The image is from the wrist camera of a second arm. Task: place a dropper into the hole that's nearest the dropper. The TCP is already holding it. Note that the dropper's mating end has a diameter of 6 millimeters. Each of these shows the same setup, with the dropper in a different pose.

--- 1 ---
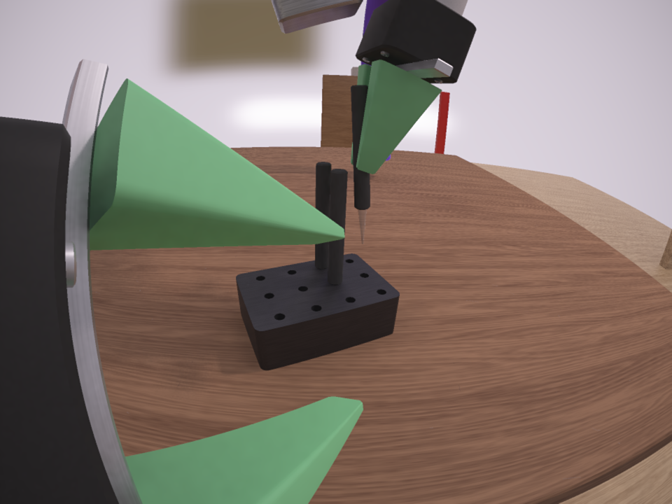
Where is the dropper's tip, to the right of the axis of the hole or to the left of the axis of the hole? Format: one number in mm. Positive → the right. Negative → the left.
-3
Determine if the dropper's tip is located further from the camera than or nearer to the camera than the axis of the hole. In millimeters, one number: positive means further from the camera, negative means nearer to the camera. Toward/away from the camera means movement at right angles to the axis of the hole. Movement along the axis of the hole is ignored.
-2
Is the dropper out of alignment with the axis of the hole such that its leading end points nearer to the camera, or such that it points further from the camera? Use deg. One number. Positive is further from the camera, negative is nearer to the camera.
+2
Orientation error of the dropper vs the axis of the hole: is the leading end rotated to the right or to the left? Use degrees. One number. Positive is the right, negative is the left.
+4

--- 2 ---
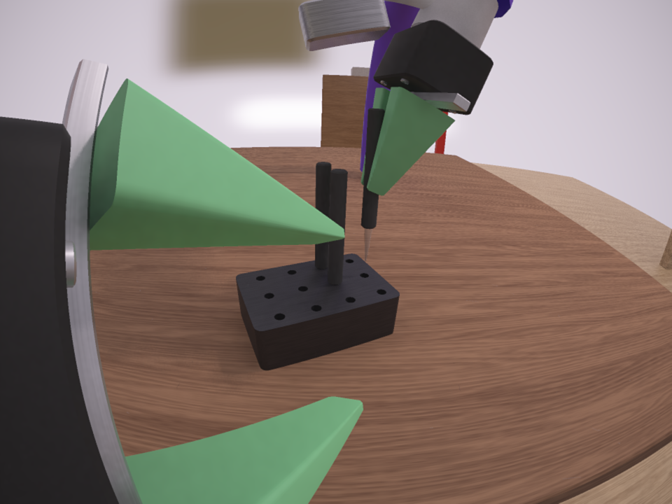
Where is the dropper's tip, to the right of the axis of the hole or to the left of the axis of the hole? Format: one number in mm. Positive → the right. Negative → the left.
0
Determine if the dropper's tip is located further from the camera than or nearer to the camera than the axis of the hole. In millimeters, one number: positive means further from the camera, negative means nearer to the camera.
0
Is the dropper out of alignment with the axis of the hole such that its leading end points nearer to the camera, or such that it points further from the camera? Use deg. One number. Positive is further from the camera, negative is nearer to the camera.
0
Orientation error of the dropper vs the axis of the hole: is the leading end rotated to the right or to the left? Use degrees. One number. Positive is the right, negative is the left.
0

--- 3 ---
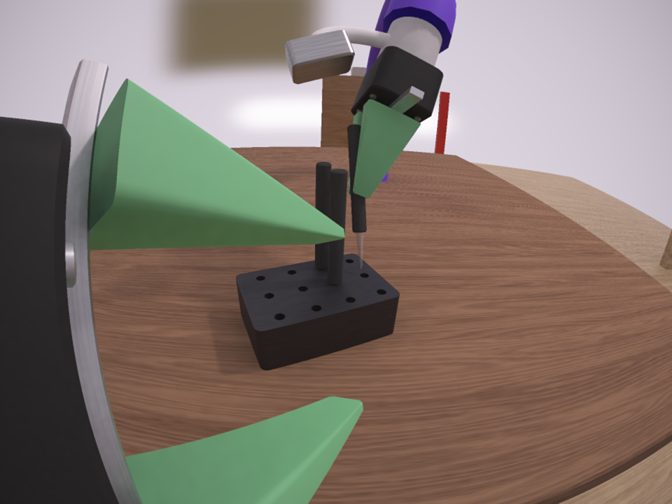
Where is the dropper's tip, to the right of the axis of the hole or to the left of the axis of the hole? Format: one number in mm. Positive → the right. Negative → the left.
-3
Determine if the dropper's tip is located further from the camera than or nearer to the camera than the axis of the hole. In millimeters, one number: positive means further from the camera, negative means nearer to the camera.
+1
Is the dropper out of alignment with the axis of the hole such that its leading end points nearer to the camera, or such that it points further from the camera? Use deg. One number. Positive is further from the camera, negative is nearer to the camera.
-20
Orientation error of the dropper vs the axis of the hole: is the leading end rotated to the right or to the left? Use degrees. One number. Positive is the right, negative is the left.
+7

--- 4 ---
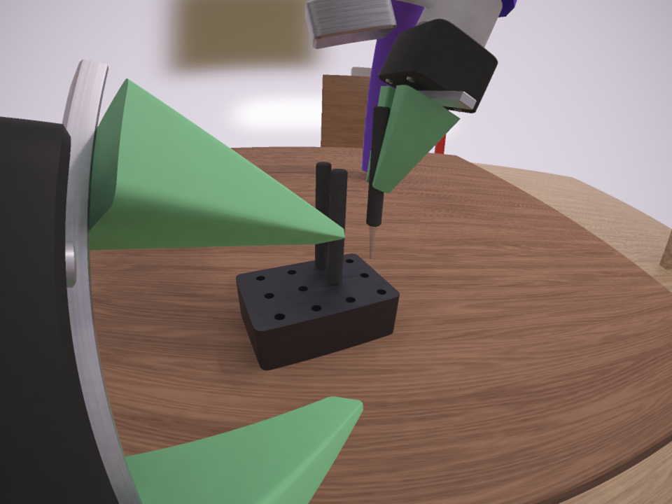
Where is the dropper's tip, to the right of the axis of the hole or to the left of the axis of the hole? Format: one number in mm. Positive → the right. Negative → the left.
+3
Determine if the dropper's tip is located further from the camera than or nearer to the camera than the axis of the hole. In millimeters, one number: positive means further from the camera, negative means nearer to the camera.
+1
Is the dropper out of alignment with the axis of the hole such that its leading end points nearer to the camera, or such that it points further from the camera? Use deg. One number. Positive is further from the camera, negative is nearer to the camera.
0
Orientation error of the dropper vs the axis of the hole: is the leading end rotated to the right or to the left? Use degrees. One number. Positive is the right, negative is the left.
0

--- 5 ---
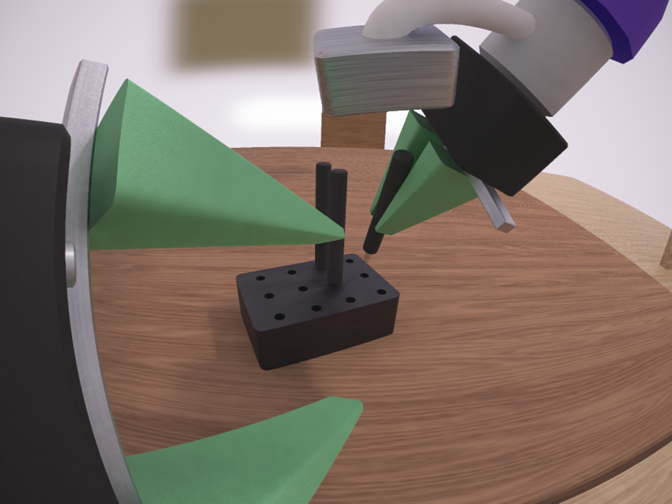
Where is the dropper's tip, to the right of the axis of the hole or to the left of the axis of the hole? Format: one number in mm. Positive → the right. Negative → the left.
-2
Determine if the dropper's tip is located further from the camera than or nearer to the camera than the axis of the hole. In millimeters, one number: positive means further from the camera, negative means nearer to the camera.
-1
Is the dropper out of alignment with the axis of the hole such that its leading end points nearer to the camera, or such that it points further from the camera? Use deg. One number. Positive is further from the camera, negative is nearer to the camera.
+28
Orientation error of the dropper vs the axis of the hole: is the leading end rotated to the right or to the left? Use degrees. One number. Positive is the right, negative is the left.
-9

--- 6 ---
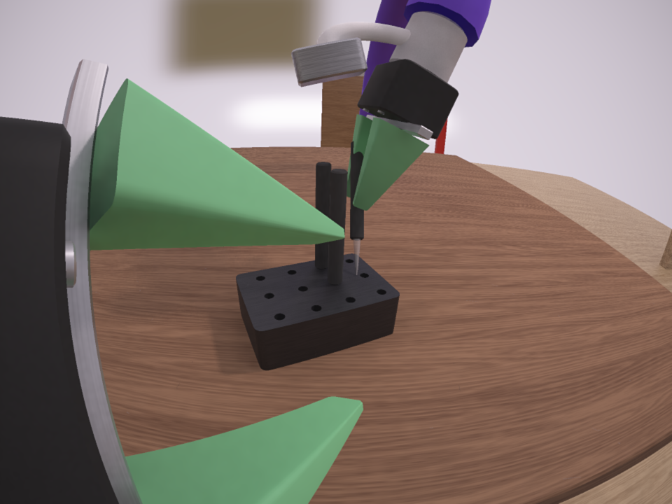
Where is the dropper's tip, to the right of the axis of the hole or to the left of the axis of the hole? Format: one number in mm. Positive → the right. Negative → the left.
-6
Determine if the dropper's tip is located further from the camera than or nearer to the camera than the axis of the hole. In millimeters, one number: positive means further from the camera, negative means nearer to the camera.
-1
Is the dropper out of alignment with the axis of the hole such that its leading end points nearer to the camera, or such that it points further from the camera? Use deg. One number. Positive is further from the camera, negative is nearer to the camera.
-34
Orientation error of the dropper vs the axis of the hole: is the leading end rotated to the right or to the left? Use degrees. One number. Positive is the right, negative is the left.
+4

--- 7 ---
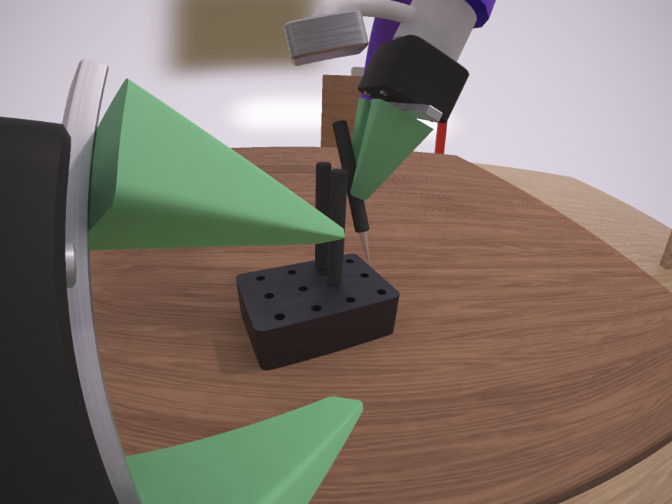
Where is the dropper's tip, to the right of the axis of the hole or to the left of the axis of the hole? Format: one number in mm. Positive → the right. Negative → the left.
+3
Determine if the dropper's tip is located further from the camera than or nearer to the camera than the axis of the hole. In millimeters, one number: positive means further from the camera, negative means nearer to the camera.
-1
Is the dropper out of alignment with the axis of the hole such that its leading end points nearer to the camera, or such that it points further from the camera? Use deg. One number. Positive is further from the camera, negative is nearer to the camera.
-14
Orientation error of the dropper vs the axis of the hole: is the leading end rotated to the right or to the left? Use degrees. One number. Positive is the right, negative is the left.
+16

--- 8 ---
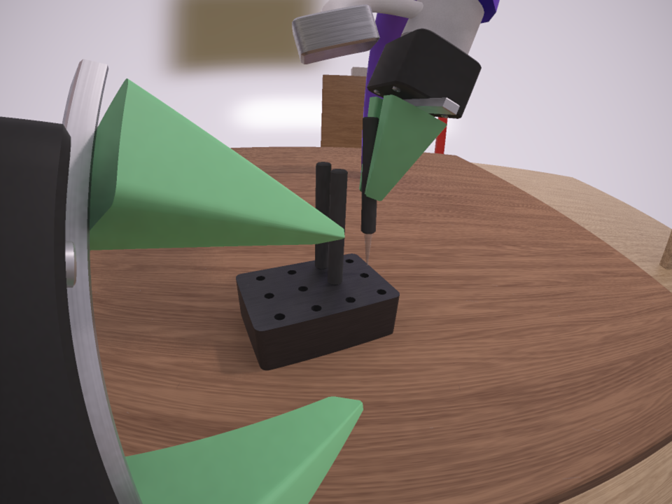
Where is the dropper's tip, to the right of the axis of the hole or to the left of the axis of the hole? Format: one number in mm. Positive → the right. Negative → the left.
+1
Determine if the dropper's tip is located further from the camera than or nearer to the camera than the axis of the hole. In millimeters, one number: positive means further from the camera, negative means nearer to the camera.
+3
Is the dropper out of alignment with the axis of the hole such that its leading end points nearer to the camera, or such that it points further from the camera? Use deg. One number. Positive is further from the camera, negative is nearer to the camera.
-2
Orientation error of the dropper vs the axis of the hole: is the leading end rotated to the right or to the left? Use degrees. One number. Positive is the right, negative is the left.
+3
